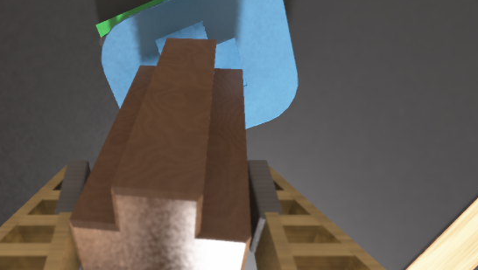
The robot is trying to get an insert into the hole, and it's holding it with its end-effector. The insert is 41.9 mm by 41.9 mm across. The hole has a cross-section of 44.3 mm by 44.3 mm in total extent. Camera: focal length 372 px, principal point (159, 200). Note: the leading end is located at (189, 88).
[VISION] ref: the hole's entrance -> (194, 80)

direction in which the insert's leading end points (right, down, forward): [0.14, -0.66, 0.73]
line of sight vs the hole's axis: 12°
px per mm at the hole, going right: 2.2
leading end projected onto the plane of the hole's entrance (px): (188, 81)
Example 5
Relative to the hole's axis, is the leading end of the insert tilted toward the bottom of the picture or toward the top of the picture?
up
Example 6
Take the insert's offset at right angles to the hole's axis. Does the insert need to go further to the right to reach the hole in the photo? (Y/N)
Y
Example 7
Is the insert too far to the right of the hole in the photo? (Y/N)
N
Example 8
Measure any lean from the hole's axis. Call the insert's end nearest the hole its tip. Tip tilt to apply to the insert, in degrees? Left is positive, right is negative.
+7°
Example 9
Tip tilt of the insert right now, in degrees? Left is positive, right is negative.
-7°
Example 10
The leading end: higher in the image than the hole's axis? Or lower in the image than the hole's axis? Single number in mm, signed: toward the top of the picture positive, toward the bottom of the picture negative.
-0.6
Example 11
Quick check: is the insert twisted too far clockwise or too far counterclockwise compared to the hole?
clockwise
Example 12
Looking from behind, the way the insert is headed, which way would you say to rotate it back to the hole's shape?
Counterclockwise.
